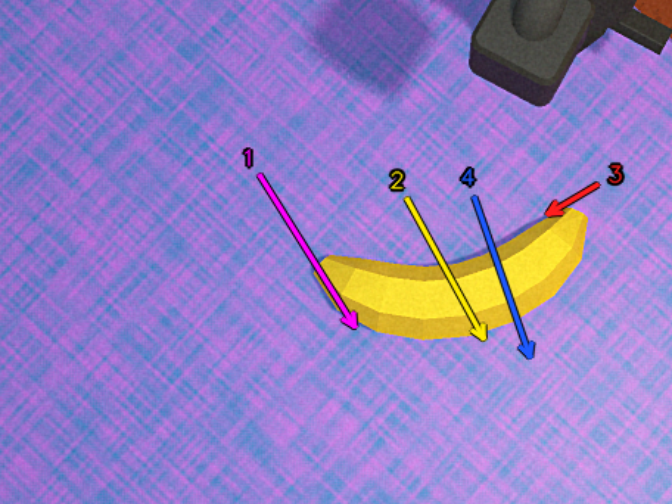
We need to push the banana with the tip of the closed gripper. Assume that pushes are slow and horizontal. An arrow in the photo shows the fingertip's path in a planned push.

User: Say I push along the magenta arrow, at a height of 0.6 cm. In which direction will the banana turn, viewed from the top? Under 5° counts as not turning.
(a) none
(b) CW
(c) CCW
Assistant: c
